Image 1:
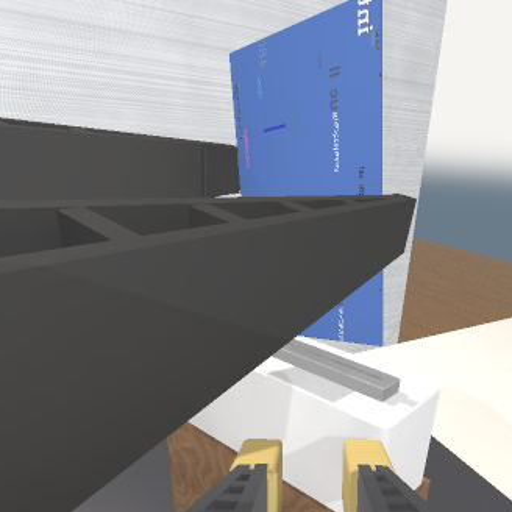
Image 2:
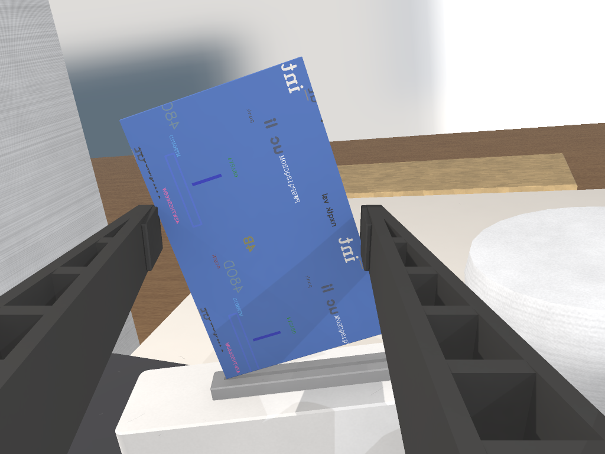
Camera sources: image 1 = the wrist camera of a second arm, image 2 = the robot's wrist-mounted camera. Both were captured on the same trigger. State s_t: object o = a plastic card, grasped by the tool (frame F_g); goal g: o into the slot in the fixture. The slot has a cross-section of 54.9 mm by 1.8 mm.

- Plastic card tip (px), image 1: [310, 337]
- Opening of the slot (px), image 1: [310, 351]
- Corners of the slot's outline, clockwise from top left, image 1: [251, 330], [255, 329], [381, 377], [378, 379]
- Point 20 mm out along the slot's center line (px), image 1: [313, 292]
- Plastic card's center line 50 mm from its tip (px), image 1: [302, 169]
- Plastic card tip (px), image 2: [307, 355]
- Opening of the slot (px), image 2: [309, 368]
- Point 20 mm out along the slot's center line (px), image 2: [300, 313]
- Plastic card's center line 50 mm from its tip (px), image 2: [253, 208]
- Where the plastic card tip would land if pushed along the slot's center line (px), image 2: [309, 369]
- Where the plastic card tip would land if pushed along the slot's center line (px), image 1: [309, 352]
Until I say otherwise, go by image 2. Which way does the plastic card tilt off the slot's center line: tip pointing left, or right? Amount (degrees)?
Right, 11°
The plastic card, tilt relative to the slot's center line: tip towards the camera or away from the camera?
Towards
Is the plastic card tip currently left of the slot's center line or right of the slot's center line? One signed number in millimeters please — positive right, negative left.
0
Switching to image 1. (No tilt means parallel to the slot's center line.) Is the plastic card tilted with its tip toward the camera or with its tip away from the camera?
It's tilted 10° with its tip toward the camera.
